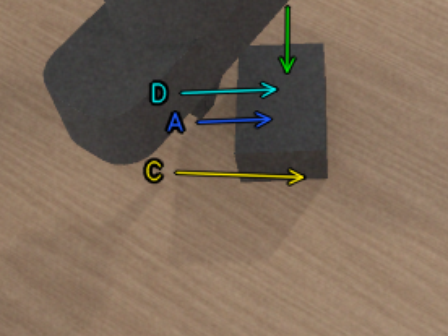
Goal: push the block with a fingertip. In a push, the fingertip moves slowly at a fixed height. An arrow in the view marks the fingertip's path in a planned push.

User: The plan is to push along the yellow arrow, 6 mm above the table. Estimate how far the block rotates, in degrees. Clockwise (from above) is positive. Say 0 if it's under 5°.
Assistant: -50

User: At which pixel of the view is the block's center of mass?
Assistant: [282, 111]

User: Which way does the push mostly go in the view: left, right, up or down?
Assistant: right

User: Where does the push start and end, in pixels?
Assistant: From [176, 172] to [302, 177]
